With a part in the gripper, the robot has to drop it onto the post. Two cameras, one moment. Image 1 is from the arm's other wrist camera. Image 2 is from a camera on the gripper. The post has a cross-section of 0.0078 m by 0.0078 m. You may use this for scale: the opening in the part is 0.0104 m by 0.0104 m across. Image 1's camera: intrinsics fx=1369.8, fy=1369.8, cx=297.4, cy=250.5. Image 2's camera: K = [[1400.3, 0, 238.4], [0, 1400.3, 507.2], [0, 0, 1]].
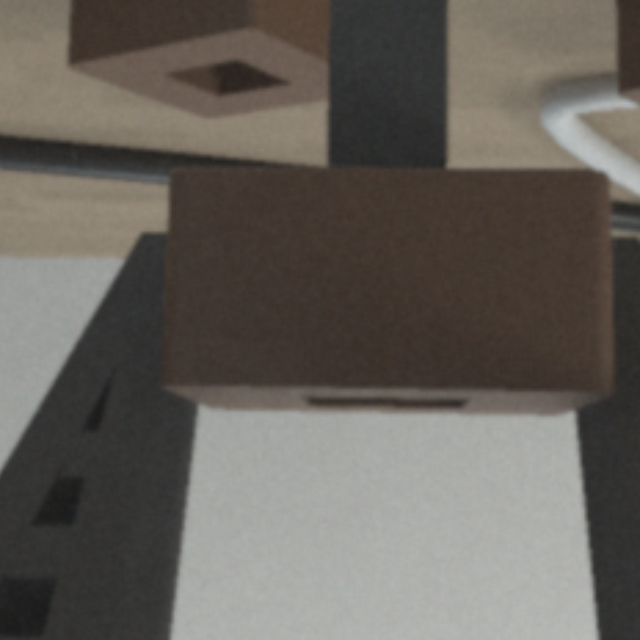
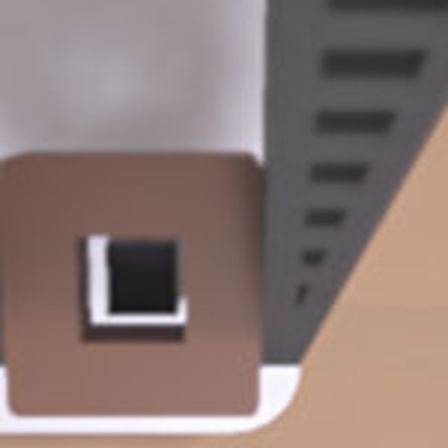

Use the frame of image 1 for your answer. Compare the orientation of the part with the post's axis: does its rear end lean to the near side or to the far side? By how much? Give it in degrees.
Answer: 0°
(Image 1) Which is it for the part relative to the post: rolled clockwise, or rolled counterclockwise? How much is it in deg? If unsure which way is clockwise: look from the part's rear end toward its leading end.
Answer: 0°
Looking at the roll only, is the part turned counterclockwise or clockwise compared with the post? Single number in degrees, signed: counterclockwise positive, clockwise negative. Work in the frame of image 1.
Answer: 0
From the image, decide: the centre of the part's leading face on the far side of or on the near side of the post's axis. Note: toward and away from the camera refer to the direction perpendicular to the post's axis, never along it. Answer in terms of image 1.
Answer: near side
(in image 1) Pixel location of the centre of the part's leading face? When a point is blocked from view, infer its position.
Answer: [387, 210]
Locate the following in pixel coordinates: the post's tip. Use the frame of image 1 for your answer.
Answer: [387, 172]
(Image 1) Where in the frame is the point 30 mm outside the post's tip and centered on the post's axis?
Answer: [382, 635]
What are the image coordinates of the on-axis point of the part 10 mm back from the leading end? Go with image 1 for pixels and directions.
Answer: [385, 362]
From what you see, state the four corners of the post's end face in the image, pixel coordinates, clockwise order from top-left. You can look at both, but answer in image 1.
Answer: [326, 158], [448, 159], [443, 184], [331, 184]
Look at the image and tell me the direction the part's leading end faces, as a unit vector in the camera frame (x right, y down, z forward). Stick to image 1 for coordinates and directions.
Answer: [0.02, -0.99, 0.17]
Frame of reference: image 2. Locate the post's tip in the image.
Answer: [141, 280]
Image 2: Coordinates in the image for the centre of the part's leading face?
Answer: [139, 274]
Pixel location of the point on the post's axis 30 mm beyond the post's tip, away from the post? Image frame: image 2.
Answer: [118, 327]
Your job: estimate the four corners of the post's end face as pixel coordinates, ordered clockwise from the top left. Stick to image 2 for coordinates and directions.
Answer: [104, 243], [177, 243], [178, 316], [106, 316]
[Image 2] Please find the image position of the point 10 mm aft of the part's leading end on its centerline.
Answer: [132, 287]
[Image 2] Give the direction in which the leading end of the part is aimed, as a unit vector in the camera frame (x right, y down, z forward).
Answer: [0.00, -0.29, 0.96]
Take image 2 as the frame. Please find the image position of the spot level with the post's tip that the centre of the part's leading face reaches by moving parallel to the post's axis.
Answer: [141, 270]
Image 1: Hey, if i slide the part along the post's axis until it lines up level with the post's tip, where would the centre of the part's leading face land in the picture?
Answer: [387, 168]
